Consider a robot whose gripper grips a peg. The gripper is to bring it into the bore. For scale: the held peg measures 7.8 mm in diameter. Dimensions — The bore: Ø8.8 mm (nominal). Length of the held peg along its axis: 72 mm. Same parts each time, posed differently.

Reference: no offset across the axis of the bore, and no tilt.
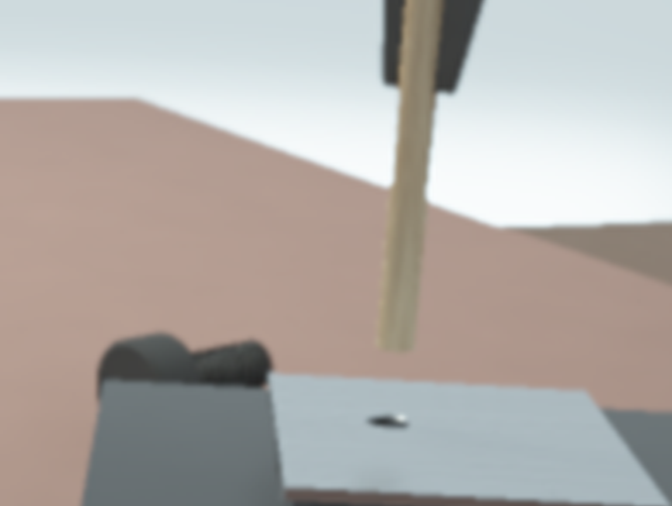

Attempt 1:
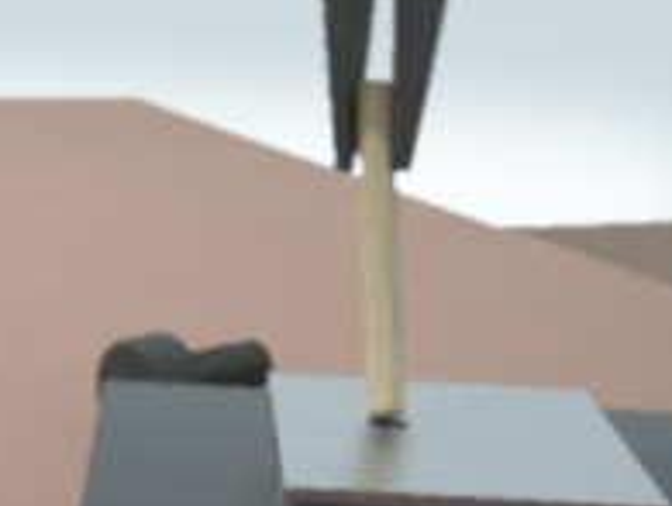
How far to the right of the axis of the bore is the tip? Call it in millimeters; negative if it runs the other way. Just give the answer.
-0.5
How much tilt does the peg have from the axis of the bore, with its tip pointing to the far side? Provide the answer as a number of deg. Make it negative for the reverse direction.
-28
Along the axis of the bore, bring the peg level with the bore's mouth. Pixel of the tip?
(385, 423)
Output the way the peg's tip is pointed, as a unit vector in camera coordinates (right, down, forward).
[0.01, 0.97, -0.24]

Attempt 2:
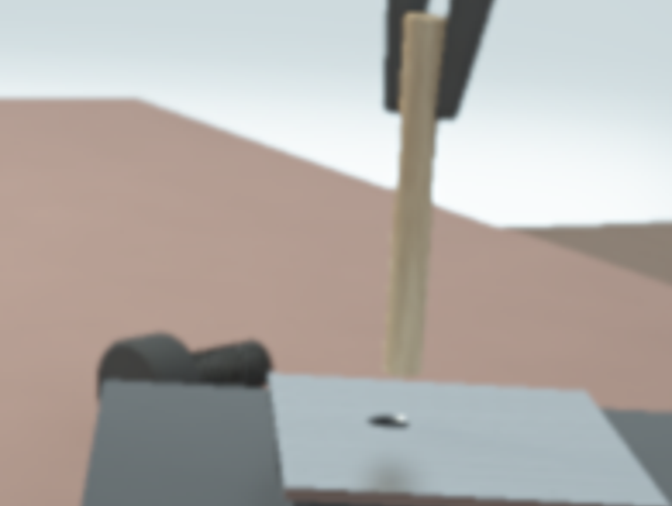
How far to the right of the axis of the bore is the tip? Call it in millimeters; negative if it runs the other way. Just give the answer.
+1.9
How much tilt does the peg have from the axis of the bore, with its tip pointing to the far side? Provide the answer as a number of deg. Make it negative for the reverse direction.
+2
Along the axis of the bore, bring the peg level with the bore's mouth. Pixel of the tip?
(397, 422)
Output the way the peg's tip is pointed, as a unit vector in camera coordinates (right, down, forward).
[-0.03, 0.95, 0.30]
